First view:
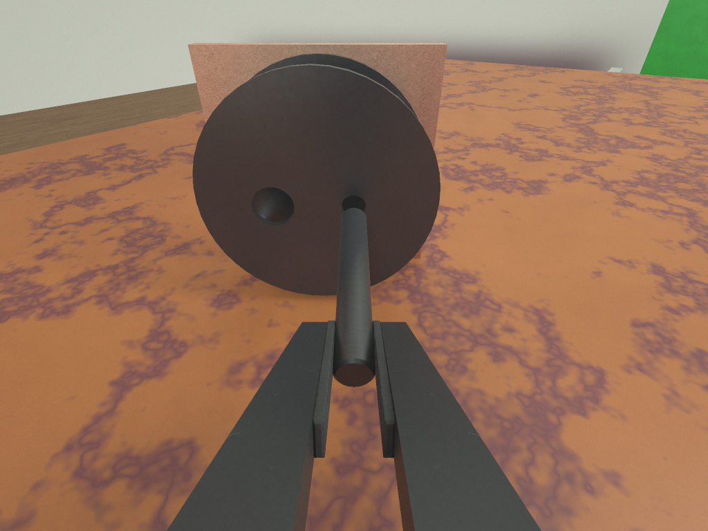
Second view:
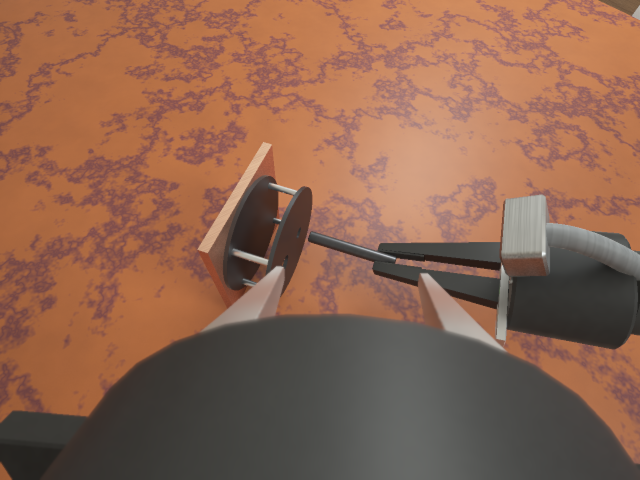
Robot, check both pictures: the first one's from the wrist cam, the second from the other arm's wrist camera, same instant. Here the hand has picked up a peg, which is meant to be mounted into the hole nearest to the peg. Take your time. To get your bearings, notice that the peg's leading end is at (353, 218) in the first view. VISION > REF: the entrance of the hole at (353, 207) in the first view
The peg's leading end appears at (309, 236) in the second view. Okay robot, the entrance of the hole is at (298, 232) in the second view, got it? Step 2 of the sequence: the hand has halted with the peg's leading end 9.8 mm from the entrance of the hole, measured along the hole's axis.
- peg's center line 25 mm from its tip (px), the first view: (353, 253)
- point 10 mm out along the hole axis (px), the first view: (353, 218)
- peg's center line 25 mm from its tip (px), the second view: (337, 244)
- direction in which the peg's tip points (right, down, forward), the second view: [-0.95, -0.29, 0.13]
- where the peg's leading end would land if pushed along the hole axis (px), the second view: (298, 232)
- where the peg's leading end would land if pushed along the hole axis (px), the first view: (353, 207)
